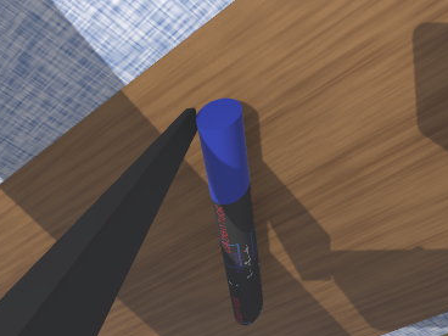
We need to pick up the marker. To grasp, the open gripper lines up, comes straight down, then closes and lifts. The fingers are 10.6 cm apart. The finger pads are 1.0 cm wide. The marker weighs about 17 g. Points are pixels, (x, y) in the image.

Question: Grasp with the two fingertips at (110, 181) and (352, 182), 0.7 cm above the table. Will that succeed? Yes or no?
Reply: Yes
